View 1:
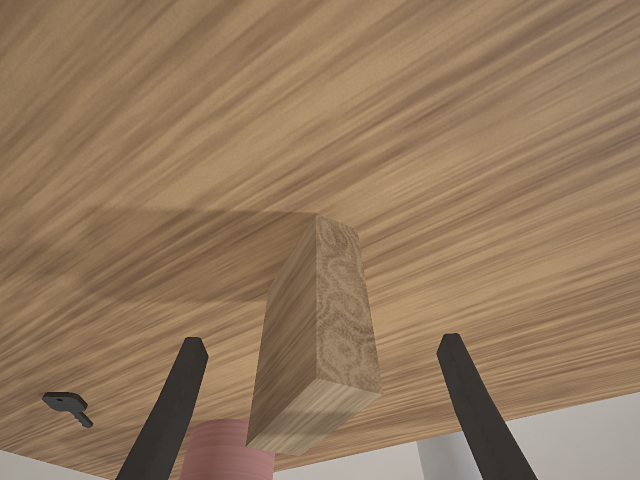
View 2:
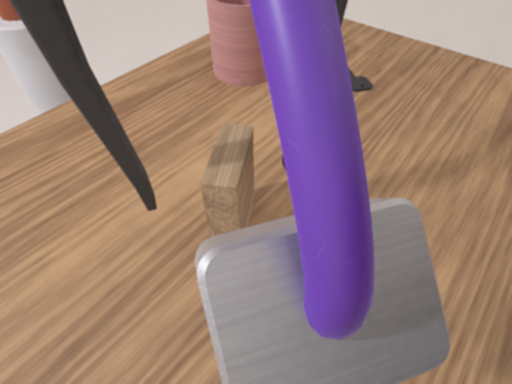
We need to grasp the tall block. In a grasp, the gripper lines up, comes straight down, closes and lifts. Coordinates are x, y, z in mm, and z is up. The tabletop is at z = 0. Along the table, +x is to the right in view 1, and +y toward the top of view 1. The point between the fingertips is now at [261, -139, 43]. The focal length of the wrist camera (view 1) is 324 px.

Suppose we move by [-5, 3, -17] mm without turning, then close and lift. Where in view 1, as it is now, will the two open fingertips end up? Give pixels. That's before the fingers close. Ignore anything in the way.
[200, 305] and [415, 302]

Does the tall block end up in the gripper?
Yes

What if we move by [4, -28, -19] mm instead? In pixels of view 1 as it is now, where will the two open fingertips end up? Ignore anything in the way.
[238, 345] and [423, 342]
